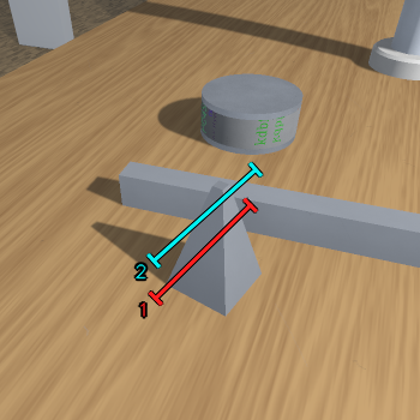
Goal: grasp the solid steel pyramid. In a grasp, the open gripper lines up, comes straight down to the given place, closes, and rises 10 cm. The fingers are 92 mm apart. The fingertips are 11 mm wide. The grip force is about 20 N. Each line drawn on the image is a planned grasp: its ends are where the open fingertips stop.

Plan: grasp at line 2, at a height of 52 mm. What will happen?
It's held firmly, and lifts cleanly.
